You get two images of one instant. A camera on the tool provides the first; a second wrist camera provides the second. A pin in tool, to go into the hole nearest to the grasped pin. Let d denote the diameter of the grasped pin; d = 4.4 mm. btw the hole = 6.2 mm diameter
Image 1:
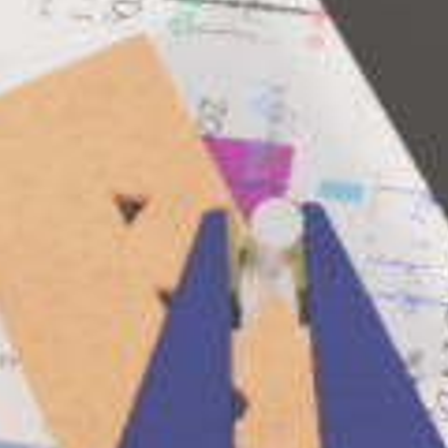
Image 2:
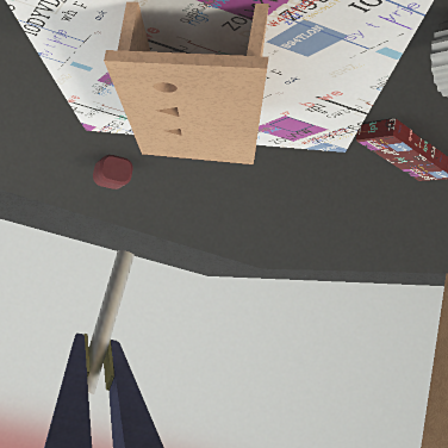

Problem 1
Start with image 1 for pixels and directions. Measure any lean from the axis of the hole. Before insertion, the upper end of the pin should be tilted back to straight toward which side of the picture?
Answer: Left
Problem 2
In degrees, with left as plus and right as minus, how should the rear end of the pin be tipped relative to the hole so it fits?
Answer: +7°
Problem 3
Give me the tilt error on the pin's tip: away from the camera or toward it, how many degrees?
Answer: Away from the camera, 9°
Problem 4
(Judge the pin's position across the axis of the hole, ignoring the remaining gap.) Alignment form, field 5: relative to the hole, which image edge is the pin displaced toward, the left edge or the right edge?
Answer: Right edge
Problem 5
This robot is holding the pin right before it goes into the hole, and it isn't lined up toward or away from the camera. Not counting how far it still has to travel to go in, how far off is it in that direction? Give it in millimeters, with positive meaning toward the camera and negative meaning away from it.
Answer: +3.3 mm
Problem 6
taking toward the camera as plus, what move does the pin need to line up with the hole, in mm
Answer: -3.3 mm
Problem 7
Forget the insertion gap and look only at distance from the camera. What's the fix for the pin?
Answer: Move it away from the camera.
